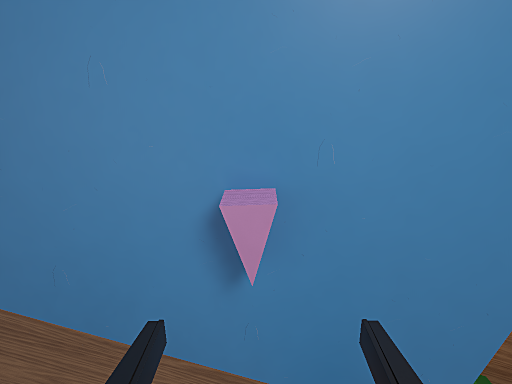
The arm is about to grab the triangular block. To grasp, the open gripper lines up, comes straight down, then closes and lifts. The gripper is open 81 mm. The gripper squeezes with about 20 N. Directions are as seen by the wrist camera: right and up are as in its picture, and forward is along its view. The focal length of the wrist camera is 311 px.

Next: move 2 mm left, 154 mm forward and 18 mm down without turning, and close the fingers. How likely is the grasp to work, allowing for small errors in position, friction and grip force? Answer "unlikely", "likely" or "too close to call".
too close to call

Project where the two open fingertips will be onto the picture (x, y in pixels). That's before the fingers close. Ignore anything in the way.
(212, 275) and (301, 275)
